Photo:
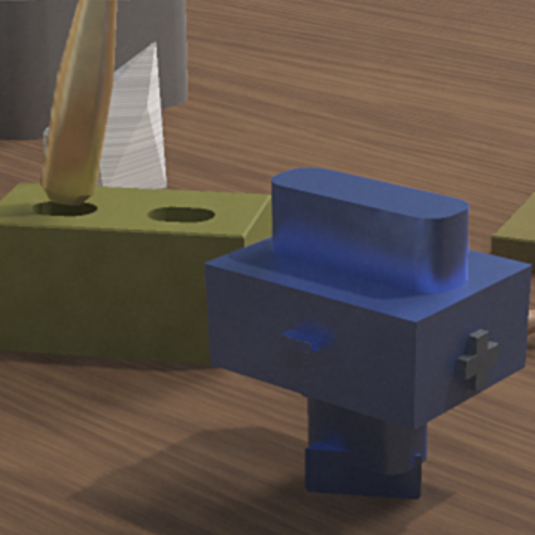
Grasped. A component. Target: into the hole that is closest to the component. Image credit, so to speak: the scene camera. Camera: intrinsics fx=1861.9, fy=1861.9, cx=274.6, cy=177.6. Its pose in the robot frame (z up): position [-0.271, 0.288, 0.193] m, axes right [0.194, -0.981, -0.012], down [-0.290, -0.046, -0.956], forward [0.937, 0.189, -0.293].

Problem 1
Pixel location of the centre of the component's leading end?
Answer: (65, 200)
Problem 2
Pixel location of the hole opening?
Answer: (63, 208)
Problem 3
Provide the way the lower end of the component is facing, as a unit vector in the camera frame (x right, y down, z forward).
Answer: [-0.19, 0.93, 0.33]
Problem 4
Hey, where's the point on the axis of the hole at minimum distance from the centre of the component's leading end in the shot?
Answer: (63, 202)
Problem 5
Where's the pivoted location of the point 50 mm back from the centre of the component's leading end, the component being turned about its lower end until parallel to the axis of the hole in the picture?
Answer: (57, 21)
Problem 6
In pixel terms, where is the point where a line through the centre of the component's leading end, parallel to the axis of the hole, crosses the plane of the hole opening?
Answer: (65, 206)
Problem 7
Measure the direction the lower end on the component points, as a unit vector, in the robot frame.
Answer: [0.00, 0.20, -0.98]
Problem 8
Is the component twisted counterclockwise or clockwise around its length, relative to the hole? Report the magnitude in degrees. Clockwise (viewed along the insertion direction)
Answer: Counterclockwise, 13 degrees
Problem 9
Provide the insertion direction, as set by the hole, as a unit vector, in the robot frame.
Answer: [0.00, 0.00, -1.00]
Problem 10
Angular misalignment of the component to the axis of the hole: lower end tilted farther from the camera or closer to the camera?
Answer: Farther
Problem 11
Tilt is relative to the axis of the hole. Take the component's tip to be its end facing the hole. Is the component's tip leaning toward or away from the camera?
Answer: It's leaning away from the camera.
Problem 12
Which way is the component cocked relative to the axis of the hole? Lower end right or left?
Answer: Left
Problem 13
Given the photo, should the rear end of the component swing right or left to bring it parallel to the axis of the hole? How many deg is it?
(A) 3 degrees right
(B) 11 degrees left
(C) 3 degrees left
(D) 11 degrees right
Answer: B
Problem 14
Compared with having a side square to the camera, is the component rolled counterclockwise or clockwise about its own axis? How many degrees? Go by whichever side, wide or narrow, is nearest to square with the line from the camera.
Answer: Clockwise, 1 degree
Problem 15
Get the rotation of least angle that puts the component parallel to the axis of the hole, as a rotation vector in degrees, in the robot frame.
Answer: [-12, 0, 0]
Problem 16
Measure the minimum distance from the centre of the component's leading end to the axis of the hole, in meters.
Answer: 0.0018 m
